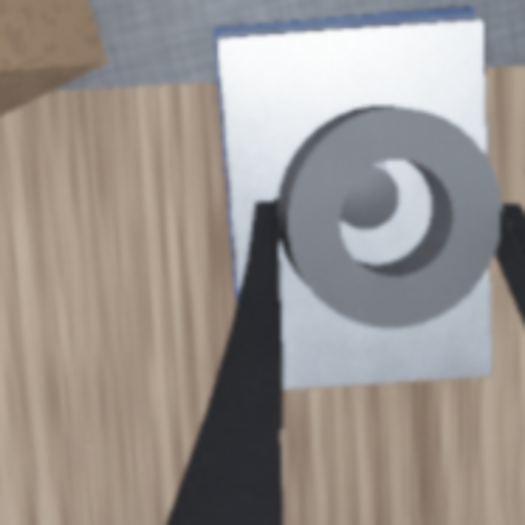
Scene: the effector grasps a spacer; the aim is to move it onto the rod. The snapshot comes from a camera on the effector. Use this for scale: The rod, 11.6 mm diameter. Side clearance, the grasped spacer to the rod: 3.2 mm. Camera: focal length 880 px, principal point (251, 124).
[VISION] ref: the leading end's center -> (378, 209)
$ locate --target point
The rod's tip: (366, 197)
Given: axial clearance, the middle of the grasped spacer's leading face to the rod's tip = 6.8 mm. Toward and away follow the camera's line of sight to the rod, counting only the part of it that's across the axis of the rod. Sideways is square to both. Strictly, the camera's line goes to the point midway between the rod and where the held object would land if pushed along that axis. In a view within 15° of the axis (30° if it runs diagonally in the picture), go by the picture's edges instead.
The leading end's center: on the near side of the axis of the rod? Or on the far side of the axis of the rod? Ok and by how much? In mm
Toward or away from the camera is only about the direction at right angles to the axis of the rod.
0.5 mm to the far side
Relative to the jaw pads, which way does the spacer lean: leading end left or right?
left
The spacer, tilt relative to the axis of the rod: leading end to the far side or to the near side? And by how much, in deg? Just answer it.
1.6° to the far side
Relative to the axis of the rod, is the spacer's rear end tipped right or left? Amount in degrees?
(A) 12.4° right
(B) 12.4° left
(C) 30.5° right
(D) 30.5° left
A
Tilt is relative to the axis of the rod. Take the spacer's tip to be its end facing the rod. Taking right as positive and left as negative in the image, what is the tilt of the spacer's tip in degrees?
-12.4°
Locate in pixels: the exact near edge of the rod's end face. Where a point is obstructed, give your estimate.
(352, 168)
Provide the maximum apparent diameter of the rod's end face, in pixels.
68
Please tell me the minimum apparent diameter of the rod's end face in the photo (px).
65
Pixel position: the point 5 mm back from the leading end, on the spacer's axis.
(388, 214)
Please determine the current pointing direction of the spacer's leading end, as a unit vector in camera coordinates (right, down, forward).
[-0.17, -0.07, 0.98]
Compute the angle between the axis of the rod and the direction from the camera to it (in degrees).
16.9
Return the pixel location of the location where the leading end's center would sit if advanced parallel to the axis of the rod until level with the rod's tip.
(373, 197)
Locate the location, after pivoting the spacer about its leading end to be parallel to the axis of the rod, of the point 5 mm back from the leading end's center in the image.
(382, 217)
